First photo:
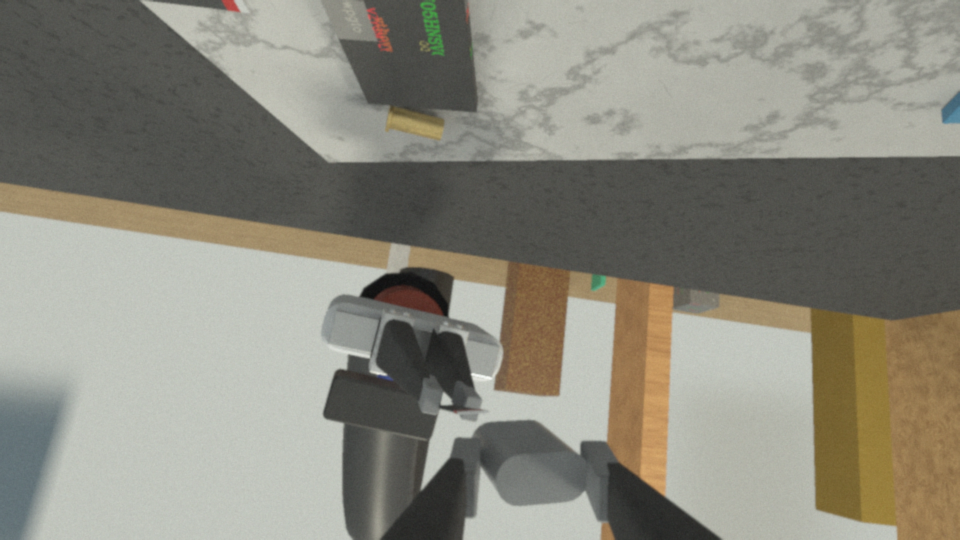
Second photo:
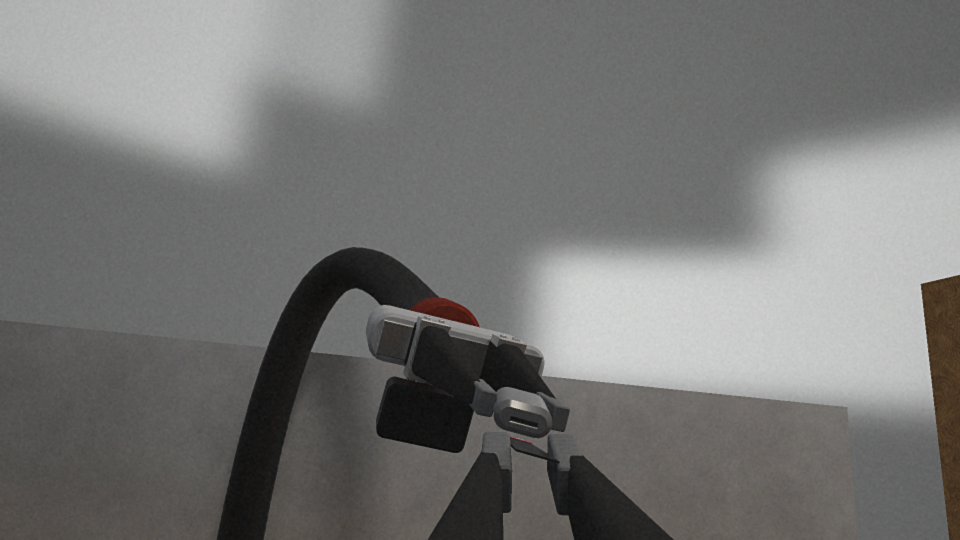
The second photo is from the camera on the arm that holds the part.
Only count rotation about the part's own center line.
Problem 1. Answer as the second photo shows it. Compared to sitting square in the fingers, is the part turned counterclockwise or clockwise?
Clockwise

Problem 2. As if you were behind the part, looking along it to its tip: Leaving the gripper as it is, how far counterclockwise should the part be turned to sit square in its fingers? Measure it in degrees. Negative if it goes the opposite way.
14

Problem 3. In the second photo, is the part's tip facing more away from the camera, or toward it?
Away

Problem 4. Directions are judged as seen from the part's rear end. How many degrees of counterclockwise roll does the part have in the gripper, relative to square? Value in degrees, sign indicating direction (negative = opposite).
-14

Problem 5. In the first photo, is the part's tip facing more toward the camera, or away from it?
Toward

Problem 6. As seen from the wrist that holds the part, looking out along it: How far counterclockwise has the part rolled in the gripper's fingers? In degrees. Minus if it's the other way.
-14
